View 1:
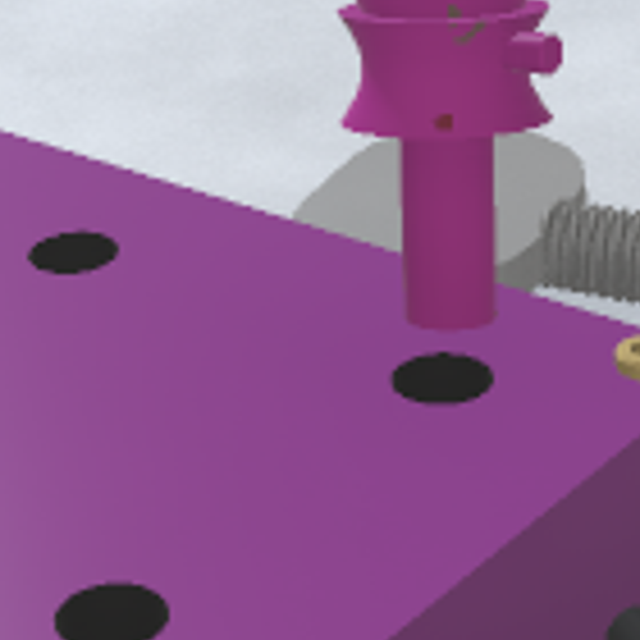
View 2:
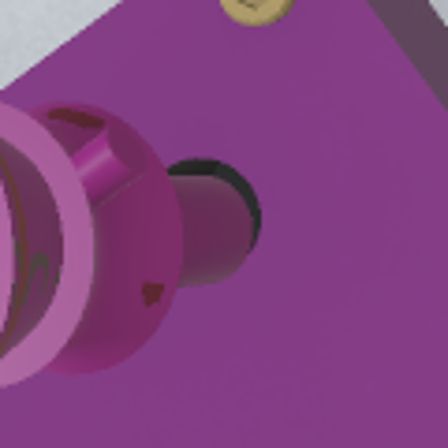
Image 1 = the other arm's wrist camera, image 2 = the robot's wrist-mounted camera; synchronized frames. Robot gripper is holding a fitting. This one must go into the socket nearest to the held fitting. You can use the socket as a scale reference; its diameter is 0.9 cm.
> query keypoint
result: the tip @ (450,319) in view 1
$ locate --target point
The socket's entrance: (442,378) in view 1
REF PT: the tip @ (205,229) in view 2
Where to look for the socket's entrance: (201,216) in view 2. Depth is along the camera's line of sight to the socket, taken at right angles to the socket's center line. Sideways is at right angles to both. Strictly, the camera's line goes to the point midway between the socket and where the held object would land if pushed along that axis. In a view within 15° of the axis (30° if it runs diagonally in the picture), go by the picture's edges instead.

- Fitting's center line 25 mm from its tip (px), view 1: (443,28)
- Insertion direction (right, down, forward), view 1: [0.09, 0.90, 0.42]
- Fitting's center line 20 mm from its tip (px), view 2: (37,239)
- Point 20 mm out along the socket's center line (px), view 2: (107,256)
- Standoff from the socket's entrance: 7.1 mm
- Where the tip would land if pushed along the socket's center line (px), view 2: (234,215)
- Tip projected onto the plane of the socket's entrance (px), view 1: (453,391)
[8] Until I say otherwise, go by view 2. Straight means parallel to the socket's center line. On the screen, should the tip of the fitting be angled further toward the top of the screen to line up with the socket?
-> Yes
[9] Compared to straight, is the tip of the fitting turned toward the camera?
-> Yes
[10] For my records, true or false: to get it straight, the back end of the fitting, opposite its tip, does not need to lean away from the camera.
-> True
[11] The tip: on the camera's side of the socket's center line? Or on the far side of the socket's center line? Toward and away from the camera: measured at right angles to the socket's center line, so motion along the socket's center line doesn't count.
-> Camera's side
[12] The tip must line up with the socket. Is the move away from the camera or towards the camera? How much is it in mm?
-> Away, 2.3 mm
